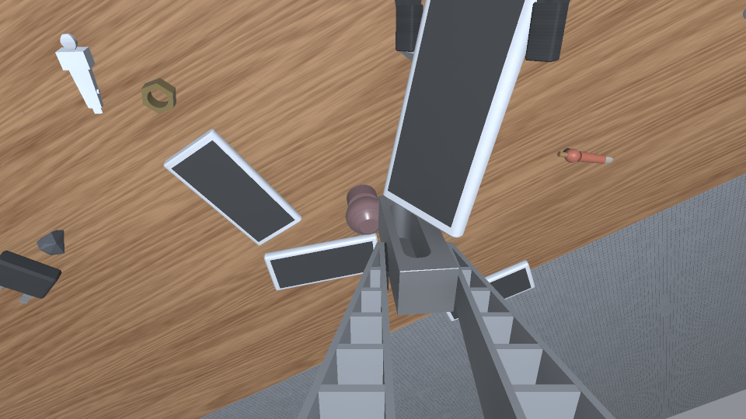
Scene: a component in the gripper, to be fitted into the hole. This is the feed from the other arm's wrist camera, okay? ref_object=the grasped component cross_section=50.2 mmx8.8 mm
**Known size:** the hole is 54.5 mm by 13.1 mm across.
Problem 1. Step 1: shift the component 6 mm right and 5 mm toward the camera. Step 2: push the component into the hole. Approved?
No. That move goes the wrong way. Tilt the component's back end 10° left, pivoting on its leading end. Roll it 40° clockwise, as seen from its back end. Move the component 6 mm left and 5 mm toward the camera. Then guide it straight in.

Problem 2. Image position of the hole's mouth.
(408, 227)

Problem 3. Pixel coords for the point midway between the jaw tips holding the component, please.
(467, 54)

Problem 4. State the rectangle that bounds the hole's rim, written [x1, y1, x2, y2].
[389, 203, 430, 257]

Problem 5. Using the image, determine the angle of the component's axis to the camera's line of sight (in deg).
62

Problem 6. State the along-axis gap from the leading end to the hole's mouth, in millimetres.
5

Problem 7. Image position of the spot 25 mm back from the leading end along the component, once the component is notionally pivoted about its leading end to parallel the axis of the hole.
(423, 169)

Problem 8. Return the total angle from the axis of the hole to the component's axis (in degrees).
10
